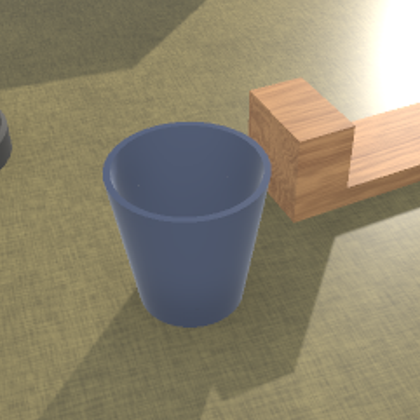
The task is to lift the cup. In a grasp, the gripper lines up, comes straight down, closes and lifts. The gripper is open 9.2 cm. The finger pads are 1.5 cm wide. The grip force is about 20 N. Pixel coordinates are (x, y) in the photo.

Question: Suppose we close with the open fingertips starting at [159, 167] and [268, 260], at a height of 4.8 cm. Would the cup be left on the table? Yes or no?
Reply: No
